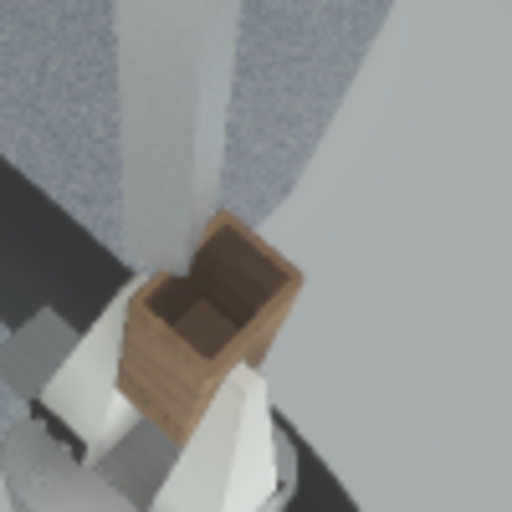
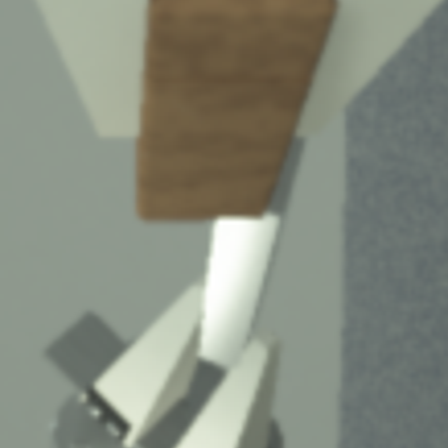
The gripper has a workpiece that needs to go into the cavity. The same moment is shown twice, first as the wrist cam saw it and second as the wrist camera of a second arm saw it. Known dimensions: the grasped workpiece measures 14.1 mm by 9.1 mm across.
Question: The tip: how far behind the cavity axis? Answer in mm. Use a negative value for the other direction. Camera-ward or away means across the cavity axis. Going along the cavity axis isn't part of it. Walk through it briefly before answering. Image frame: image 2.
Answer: Image 2: tip at (264,167), cavity at (198,146)
Image 1: tip at (172,226), cavity at (217,290)
Let g be the gap along the axis, d the offset away from image 2's camera, and s the offset to the right in image 2
s ≈ 10.0 mm
In image 2 it looks 1.4 mm out along the axis: 0.45 g - 0.89 d + 0.07 s = 1.4
In image 1 it looks 6.9 mm out along the axis: 0.35 g + 0.93 d + 0.14 s = 6.9
Solving: g = 7.6 mm, d = 3.1 mm
Answer: 3.1
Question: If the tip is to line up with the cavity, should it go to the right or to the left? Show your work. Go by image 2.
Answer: Tip at (264,167), cavity at (198,146)
Gap along the axis ≈ 7.6 mm
Pushed straight in, it lands at (271,144)
Its miss has a component of 70.4 px to the right
Scale that way ≈ 7.05 px/mm
Offset = 70.4 / 7.05 = 10.0 mm
Answer: left
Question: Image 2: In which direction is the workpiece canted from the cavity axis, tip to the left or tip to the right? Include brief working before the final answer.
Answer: Tip at (264,167)
50 mm back along its center line: (239,285)
If it were straight, that would be at (228,276)
The difference has a component of 13.0 px to the right
At about 5.11 px/mm, that's 13.0 / 5.11 = 2.5 mm
Its rear end leans asin(2.5 / 50) = 3° that way, so its tip points to the left
Answer: left
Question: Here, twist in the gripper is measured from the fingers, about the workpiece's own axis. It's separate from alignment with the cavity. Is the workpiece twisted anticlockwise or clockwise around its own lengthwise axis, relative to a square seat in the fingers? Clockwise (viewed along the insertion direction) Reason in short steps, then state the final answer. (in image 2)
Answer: Across its tip, its midline runs from (235,157) to (293,176)
Square in the fingers, that would run from (241,148) to (287,186)
So it's rolled about 24° clockwise
Answer: clockwise
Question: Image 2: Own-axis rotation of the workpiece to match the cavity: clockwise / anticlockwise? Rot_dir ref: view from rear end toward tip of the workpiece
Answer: clockwise
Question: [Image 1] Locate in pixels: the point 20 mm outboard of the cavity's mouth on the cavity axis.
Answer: (233,242)
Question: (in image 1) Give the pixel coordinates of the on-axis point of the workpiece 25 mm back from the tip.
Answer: (175,154)
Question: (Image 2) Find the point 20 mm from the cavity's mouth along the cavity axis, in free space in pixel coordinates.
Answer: (189,202)
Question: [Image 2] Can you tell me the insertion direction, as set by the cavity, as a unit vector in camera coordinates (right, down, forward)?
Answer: [0.00, -0.49, -0.87]
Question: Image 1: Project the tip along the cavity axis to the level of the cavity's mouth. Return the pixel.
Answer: (168,245)
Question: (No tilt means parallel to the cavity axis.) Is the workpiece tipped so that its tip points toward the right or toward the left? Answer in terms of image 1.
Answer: Its tip points toward the right.
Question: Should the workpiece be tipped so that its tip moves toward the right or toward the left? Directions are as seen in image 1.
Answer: Its tip should move toward the left.
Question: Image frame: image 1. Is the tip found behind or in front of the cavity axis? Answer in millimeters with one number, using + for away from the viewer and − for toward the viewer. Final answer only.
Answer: 5.2
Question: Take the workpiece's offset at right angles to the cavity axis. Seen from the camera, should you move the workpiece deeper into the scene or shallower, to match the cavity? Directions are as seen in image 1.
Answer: Shallower
